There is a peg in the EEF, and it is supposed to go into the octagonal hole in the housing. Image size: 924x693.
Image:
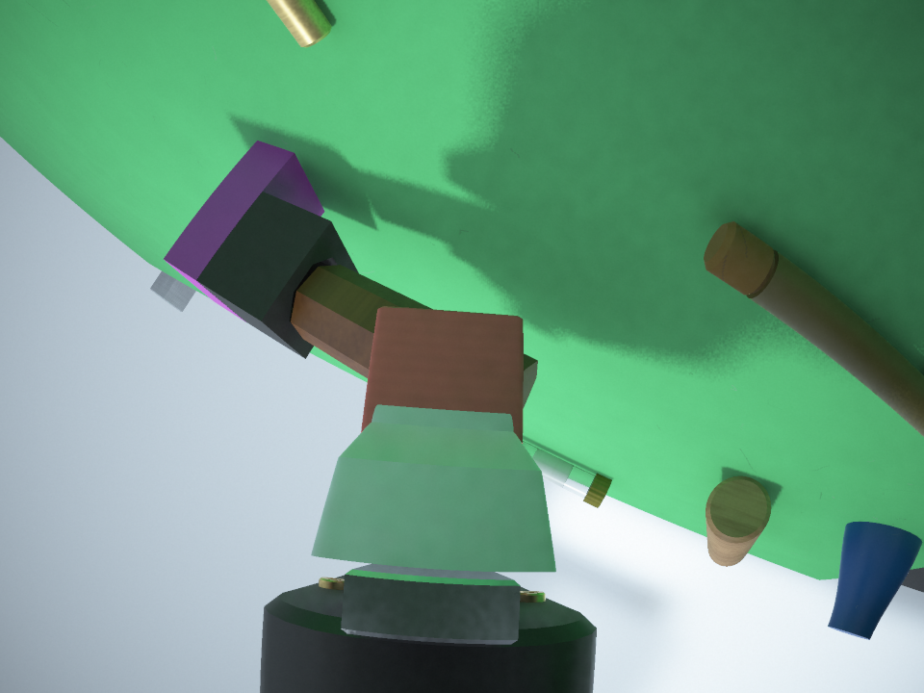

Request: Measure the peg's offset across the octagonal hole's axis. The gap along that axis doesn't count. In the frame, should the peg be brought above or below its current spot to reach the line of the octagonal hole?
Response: Above
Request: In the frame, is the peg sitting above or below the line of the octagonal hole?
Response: Below
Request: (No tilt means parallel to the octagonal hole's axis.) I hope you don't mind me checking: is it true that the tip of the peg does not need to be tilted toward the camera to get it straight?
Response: No
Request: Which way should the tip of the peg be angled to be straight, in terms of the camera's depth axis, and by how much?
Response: Toward the camera, 9°
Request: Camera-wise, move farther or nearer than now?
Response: Farther
